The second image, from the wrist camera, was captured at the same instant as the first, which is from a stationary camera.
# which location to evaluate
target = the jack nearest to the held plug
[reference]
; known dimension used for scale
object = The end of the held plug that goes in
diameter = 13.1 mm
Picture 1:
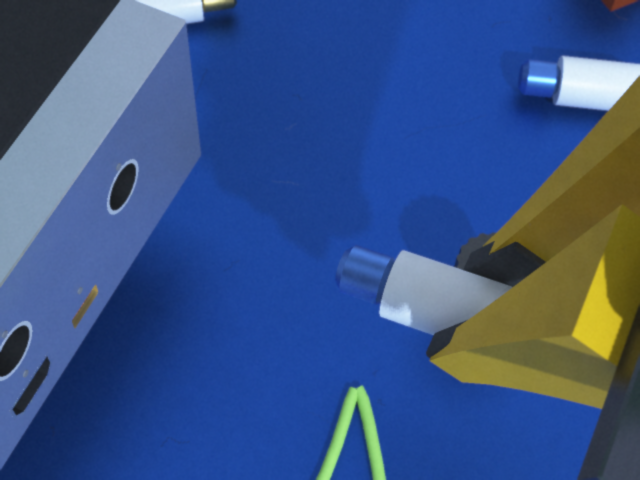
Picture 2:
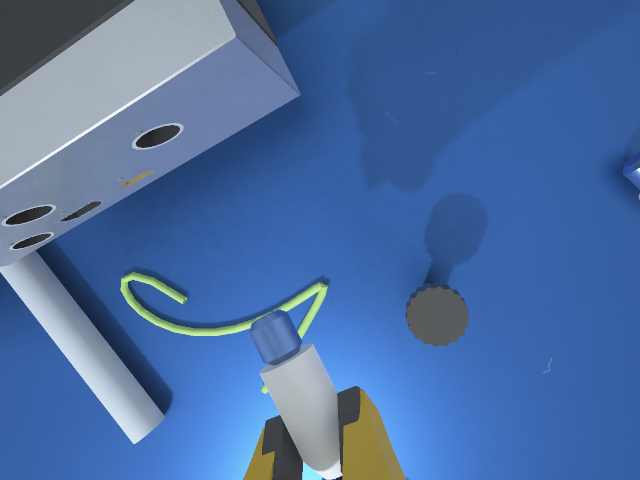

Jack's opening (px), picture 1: [122, 186]
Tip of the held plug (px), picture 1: [342, 266]
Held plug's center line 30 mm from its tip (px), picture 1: [451, 303]
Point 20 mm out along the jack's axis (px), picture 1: [188, 214]
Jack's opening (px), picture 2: [158, 136]
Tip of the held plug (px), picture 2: [265, 316]
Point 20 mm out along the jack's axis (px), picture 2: [188, 196]
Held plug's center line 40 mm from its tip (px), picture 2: [325, 436]
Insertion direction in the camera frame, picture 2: [-0.45, -0.89, -0.03]
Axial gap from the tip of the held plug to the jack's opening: 62.7 mm
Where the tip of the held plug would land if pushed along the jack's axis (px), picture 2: [171, 130]
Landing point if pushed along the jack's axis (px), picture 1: [131, 177]

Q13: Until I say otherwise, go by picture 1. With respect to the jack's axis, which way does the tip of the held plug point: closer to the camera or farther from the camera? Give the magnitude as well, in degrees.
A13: Farther, 3.4°

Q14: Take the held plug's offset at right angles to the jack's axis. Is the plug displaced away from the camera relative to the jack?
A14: Yes

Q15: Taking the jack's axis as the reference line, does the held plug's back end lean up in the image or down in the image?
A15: Up

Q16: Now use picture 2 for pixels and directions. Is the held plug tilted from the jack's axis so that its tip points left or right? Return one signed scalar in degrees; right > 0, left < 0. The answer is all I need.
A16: 0.3

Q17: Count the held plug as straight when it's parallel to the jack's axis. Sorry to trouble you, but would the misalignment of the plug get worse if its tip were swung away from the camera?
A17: Yes
